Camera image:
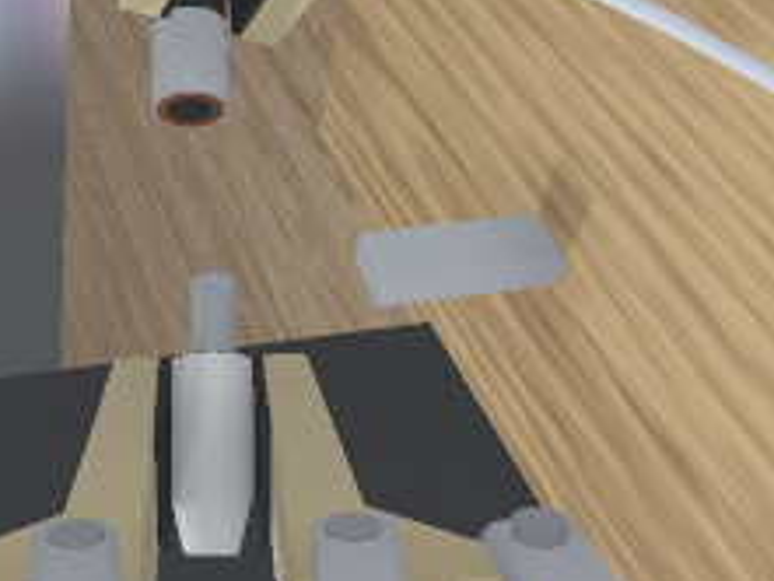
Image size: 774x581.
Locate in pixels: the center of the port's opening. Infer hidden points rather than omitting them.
[190, 110]
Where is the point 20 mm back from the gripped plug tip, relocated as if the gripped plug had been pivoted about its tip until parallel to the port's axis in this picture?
[218, 432]
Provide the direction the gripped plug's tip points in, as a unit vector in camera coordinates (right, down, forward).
[0.01, -0.98, 0.21]
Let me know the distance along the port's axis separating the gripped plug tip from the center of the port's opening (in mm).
22.7
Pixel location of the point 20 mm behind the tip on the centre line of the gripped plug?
[212, 435]
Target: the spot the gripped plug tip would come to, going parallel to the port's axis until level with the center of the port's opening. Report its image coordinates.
[209, 107]
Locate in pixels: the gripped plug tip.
[214, 273]
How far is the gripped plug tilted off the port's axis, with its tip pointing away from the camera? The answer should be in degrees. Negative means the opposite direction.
-5.0
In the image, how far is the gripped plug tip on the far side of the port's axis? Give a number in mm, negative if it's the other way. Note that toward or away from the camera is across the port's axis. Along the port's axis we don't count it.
-0.7
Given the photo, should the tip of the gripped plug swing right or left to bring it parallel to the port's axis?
Left
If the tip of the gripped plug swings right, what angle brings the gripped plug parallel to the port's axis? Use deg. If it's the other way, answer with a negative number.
-2.1
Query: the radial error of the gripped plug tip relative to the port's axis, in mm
2.5
